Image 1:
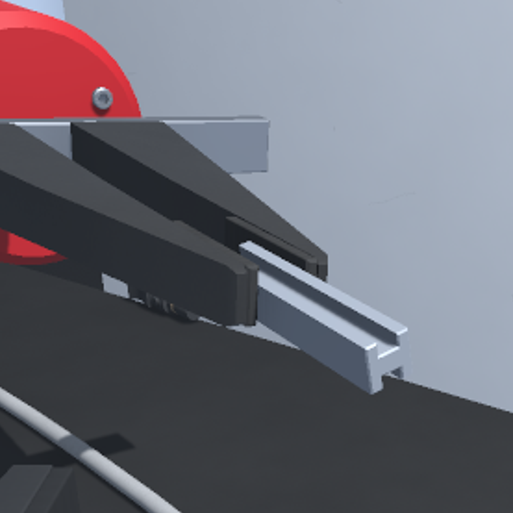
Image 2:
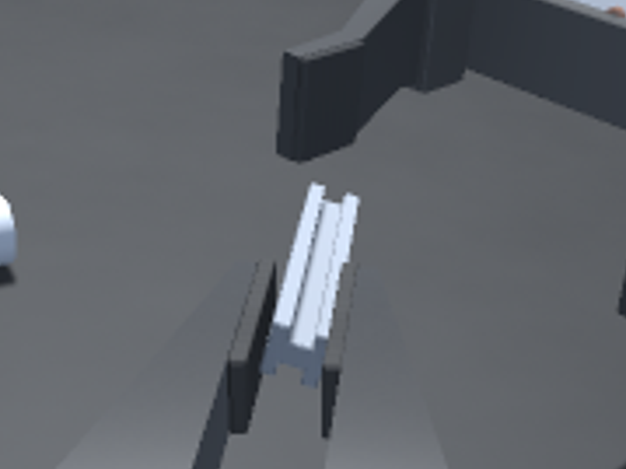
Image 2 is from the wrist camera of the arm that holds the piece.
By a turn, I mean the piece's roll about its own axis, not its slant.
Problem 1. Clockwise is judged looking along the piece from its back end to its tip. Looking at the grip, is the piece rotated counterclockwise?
No
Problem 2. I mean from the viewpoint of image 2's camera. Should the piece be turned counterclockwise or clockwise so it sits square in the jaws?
Counterclockwise
